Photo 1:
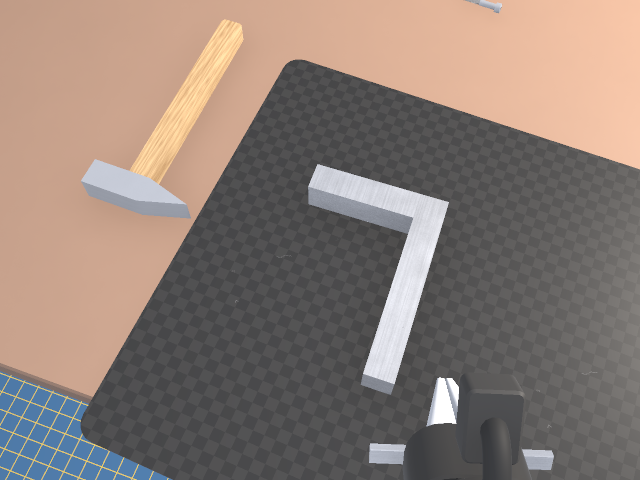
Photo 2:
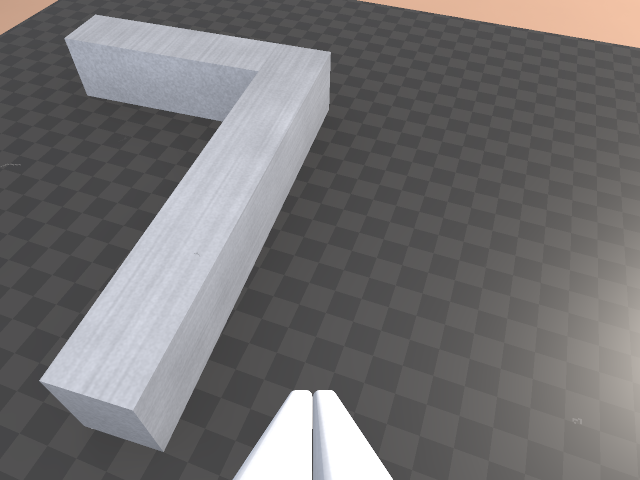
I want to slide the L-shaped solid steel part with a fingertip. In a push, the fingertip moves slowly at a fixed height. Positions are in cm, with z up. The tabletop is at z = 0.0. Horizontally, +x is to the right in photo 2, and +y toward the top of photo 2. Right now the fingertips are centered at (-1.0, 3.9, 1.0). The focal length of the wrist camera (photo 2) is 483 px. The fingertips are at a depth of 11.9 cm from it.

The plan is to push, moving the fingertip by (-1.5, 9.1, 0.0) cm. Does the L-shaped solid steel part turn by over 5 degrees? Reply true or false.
false
